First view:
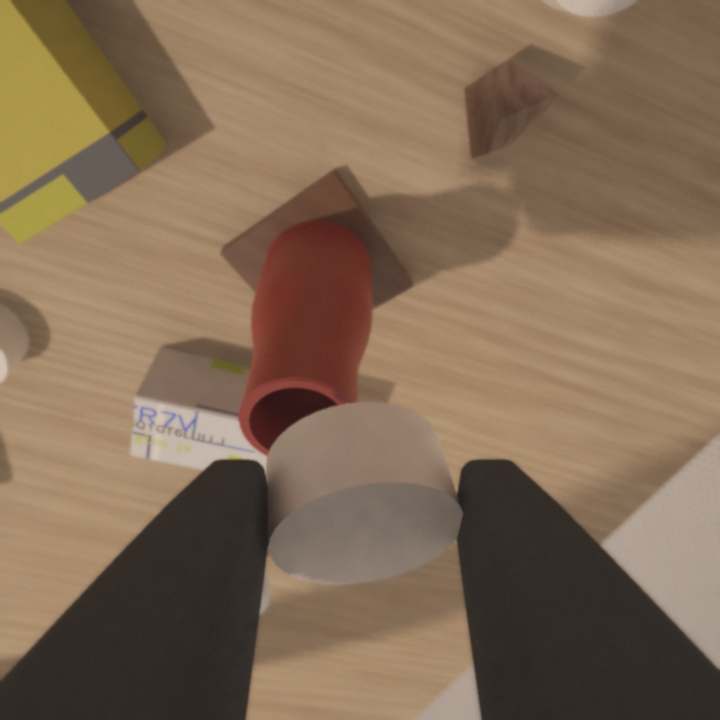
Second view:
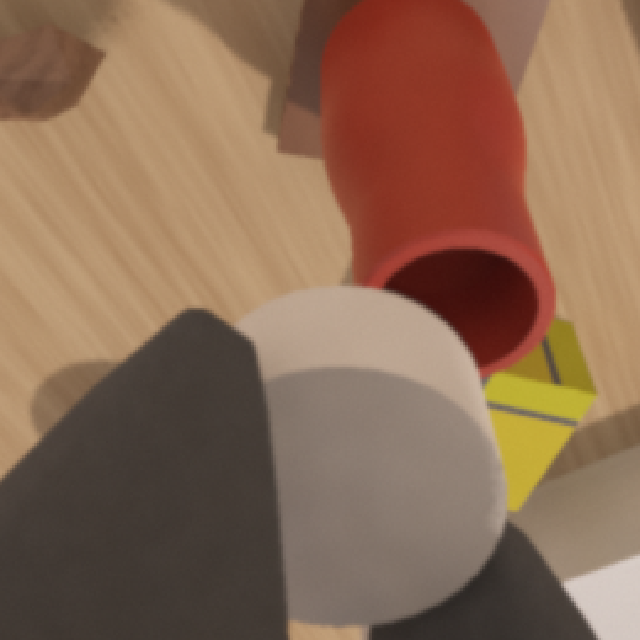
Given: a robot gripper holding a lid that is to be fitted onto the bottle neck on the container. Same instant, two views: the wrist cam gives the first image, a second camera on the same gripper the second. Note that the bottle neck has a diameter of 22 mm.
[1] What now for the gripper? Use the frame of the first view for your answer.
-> Tilt the lid's tail end 9° to the left and 6° toward the viewer, pivoting on its leading end. Shift the lid 10 mm to the left and 9 mm away from the viewer. Then guide it straight on.
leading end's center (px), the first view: [353, 459]
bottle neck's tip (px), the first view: [298, 425]
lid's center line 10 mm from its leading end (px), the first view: [364, 518]
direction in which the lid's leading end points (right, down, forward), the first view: [-0.15, -0.68, 0.72]
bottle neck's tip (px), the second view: [455, 313]
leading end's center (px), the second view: [340, 410]
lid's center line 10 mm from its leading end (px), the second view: [340, 480]
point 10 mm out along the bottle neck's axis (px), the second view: [468, 378]
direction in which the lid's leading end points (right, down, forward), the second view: [0.02, -0.42, 0.91]
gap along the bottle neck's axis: 16 mm
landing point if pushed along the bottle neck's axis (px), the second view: [336, 301]
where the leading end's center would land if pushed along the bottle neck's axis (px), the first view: [354, 392]
